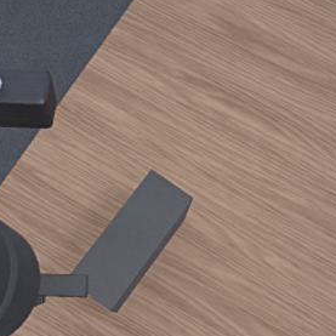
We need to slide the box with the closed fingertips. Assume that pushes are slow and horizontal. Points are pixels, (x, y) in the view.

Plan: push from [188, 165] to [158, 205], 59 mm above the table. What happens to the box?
It slides along with almost no turn.
